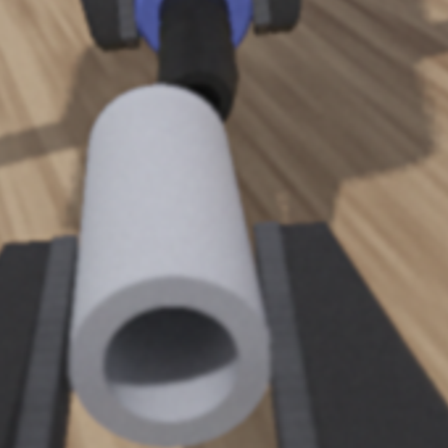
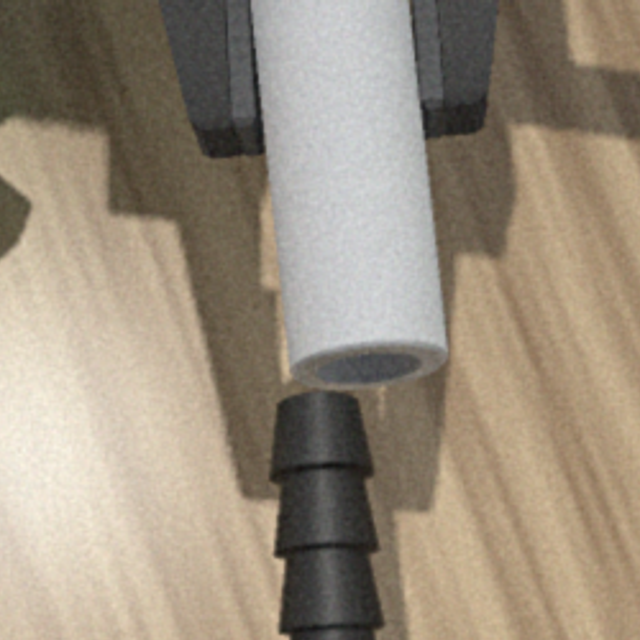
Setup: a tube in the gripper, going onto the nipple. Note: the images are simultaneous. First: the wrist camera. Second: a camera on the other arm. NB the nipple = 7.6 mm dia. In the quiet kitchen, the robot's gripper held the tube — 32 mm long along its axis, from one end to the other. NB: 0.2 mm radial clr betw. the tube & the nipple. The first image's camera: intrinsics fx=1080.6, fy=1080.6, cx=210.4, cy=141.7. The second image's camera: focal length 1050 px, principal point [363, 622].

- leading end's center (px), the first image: [158, 150]
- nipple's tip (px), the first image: [199, 102]
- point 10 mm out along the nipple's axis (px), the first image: [202, 156]
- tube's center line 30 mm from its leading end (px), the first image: [170, 342]
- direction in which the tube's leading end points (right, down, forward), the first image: [-0.07, -0.38, 0.92]
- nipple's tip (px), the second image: [317, 405]
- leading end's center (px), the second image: [369, 369]
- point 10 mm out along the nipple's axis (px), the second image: [309, 272]
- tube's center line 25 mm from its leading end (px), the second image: [333, 43]
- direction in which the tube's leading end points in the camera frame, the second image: [0.11, 0.99, -0.03]
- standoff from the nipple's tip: 3.3 mm
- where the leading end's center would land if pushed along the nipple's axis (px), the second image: [372, 412]
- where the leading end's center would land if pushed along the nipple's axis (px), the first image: [158, 132]

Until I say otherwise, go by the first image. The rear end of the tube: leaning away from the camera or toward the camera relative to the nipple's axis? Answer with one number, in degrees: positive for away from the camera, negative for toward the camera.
-5

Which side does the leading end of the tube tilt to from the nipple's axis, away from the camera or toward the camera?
away

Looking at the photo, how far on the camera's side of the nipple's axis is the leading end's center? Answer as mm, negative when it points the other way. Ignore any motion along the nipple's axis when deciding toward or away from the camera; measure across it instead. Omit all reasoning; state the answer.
-2.9

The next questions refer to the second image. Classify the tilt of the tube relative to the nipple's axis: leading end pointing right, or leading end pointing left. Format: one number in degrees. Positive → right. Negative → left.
2
